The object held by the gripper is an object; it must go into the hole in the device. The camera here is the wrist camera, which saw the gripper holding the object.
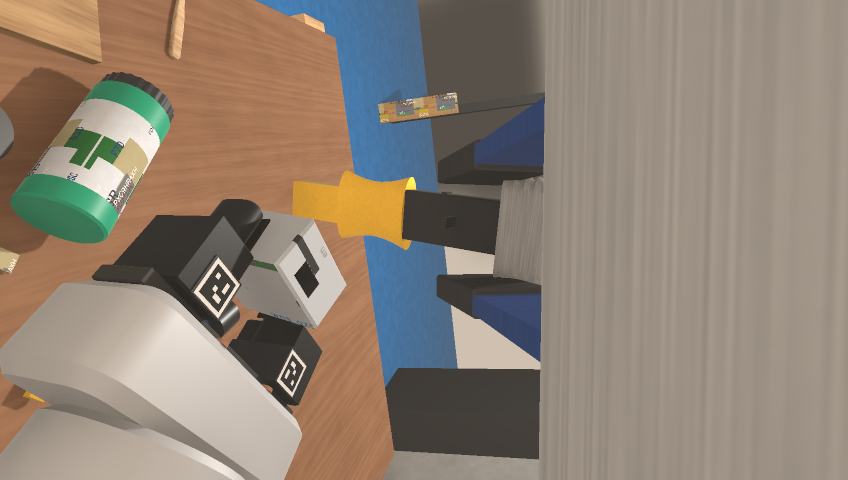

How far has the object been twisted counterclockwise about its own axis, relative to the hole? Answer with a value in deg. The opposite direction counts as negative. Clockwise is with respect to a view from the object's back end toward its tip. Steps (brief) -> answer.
Across its tip, its midline runs from (298,213) to (299,181)
Matched to the hole, that would run from (305,210) to (292,184)
So it's rolled about 37° clockwise
Answer: -37
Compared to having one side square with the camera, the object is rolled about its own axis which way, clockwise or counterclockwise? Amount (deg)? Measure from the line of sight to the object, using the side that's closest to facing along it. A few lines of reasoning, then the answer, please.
Across its tip, its midline runs from (298,213) to (299,181)
Square to the camera, that would run from (296,213) to (301,181)
So it's rolled about 8° counterclockwise
Answer: Counterclockwise, 8 degrees
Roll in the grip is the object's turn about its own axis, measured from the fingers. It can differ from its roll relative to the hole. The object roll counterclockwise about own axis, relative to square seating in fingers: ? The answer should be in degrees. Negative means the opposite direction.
6
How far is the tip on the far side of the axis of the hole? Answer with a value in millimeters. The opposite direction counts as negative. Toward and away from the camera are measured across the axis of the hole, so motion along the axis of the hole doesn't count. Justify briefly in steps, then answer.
Tip at (298,197), hole at (307,279)
Gap along the axis ≈ 5.2 mm
Pushed straight in, it lands at (288,196)
Its miss has a component of 35.7 px toward the camera
Scale that way ≈ 1.73 px/mm
Offset = 35.7 / 1.73 = 20.6 mm
Answer: -20.6
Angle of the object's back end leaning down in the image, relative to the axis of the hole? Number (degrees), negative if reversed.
0
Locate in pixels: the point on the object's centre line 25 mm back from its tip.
(353,205)
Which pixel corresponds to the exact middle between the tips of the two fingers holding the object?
(469,229)
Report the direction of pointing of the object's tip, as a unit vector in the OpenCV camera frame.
[-0.88, -0.15, 0.45]
